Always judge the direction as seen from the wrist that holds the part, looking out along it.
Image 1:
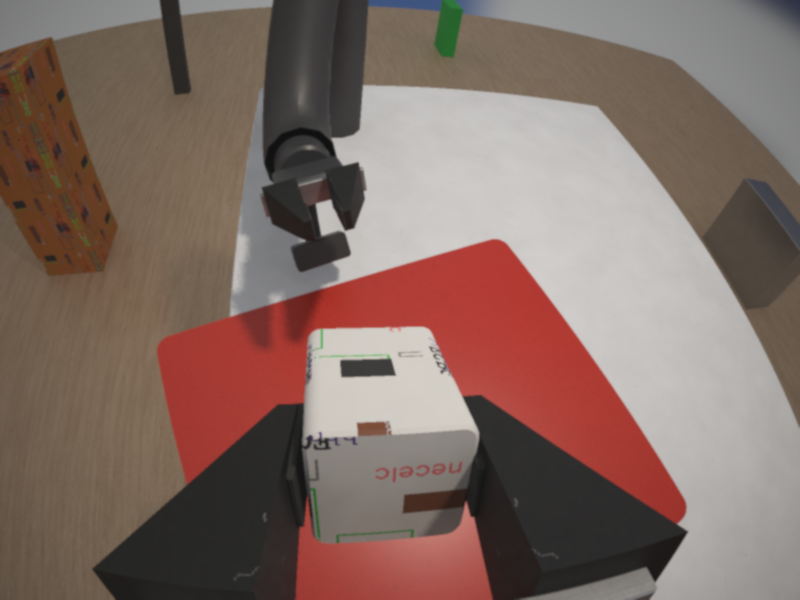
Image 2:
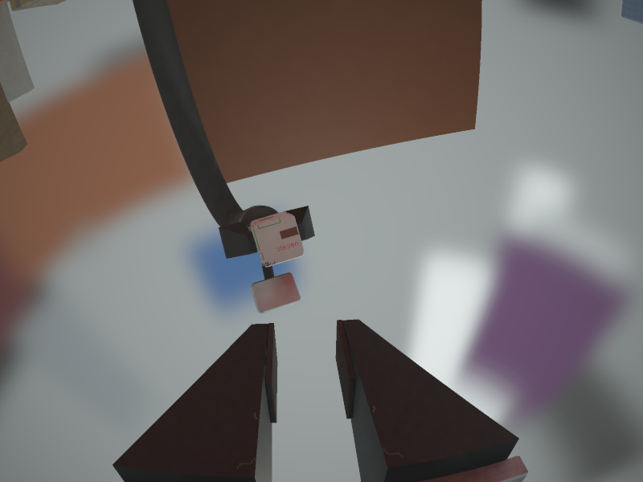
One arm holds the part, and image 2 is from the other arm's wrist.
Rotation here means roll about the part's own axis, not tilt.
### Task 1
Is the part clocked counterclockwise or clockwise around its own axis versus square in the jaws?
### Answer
Clockwise

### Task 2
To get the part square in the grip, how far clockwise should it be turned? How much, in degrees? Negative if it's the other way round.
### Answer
-3
